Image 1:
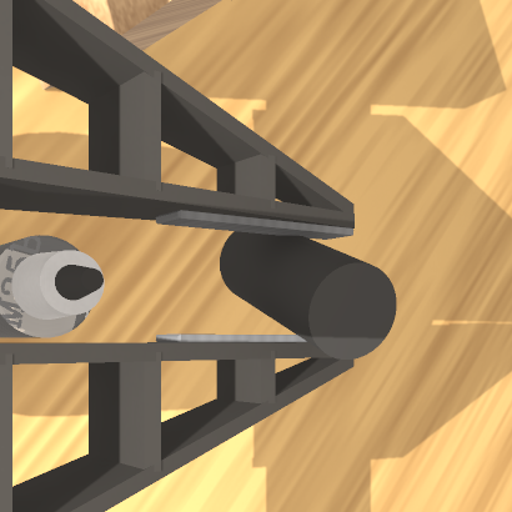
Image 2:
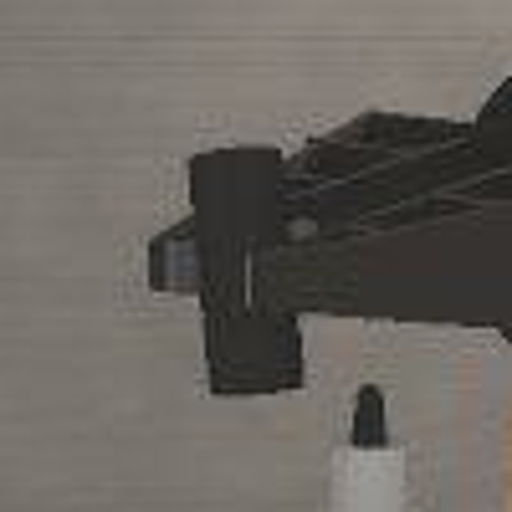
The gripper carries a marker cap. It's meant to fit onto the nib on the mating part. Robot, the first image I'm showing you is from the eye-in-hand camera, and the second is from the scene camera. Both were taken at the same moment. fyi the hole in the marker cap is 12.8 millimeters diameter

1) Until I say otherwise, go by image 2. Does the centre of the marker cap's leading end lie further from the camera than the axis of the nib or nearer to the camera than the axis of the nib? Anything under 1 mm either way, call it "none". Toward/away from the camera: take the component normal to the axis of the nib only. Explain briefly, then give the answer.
Image 2: leading end at (257, 390), nib at (369, 387)
Image 1: leading end at (257, 260), nib at (92, 279)
Let g be the gap along the axis, d the offset away from image 2's camera, and s the offset to the right in image 2
s ≈ -17.3 mm
In image 2 it looks -0.6 mm out along the axis: 0.98 g + 0.2 d = -0.6
In image 1 it looks 28.5 mm out along the axis: 0.36 g - 0.77 d - 0.53 s = 28.5
Solving: g = 4.1 mm, d = -23.2 mm
Final answer: nearer
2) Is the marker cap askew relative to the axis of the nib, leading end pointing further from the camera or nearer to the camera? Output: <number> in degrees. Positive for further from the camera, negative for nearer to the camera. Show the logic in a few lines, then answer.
If it were straight, the marker cap would be seen about 78° from end-on
It's seen about 96° from end-on
Its back end leans 96 - 78 = 18° further from the camera, so its leading end points nearer to the camera
Final answer: -18
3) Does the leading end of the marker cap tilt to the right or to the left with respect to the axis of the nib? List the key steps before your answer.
Leading end at (257, 390)
30 mm back along its center line: (238, 194)
If it were straight, that would be at (257, 192)
The difference has a component of 20.7 px to the left
At about 6.67 px/mm, that's 20.7 / 6.67 = 3.1 mm
Its back end leans asin(3.1 / 30) = 6° that way, so its leading end points to the right
Final answer: right
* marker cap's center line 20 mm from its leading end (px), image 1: (305, 286)
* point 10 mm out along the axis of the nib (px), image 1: (117, 275)
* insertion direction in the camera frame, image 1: [-0.63, 0.00, 0.78]
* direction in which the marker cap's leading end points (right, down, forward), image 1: [-0.50, -0.28, 0.82]
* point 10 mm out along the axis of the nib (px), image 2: (370, 325)
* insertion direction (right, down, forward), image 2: [-0.01, 0.98, 0.19]
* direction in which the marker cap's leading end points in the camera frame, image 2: [0.10, 0.99, -0.10]
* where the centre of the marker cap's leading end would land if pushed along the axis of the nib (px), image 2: (257, 418)
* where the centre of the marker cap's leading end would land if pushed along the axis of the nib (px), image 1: (245, 262)
